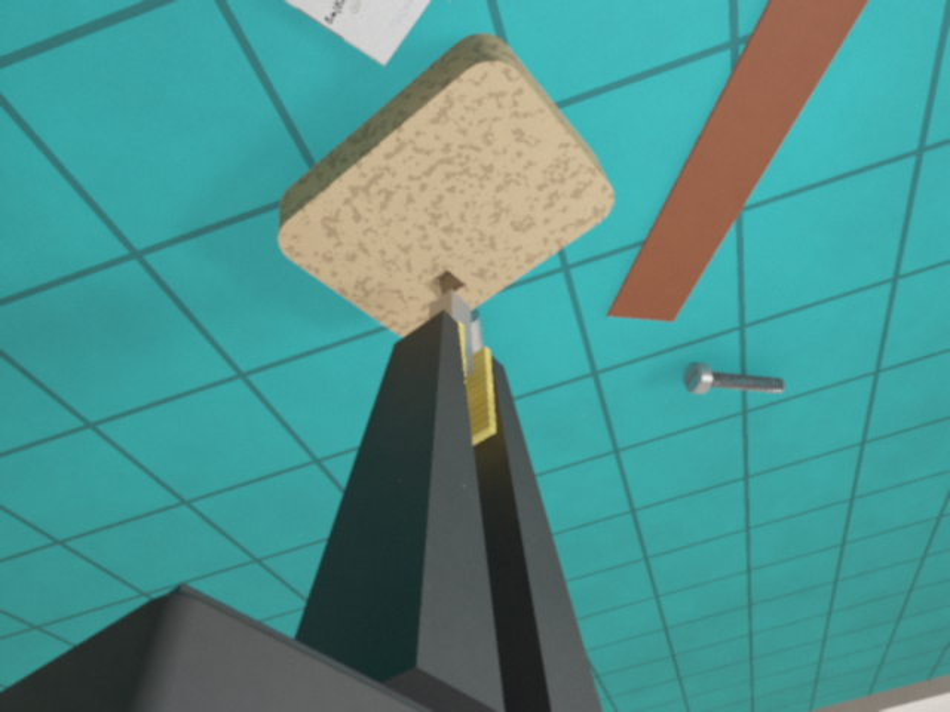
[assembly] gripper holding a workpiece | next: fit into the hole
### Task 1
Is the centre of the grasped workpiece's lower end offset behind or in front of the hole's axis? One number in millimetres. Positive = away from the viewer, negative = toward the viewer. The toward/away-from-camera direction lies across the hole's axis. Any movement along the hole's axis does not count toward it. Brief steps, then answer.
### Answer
Tip at (449, 305), hole at (444, 285)
Gap along the axis ≈ 9.0 mm
Pushed straight in, it lands at (445, 283)
Its miss has a component of 1.7 px toward the viewer
Scale that way ≈ 2.73 px/mm
Offset = 1.7 / 2.73 = 0.6 mm
=> -0.6

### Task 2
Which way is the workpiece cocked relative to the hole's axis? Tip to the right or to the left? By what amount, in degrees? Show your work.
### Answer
Tip at (449, 305)
10 mm back along its center line: (450, 329)
If it were straight, that would be at (455, 332)
The difference has a component of 4.3 px to the left
At about 3.95 px/mm, that's 4.3 / 3.95 = 1.1 mm
Its rear end leans asin(1.1 / 10) = 6° that way, so its tip points to the right
=> 6° right

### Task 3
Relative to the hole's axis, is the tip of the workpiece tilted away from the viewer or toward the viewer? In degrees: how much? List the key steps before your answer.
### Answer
If it were straight, the workpiece would be seen about 44° from end-on
It's seen about 36° from end-on
Its rear end leans 44 - 36 = 8° toward the viewer, so its tip points away from the viewer
=> 8° away

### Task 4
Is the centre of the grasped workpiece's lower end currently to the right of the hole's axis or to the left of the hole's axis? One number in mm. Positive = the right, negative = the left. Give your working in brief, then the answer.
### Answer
Tip at (449, 305), hole at (444, 285)
Gap along the axis ≈ 9.0 mm
Pushed straight in, it lands at (445, 283)
Its miss has a component of 1.1 px to the right
Scale that way ≈ 3.68 px/mm
Offset = 1.1 / 3.68 = 0.3 mm
=> +0.3
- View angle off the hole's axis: 42°
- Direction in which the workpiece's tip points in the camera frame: [-0.04, -0.63, 0.78]
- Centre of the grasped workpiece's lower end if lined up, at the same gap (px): (449, 307)
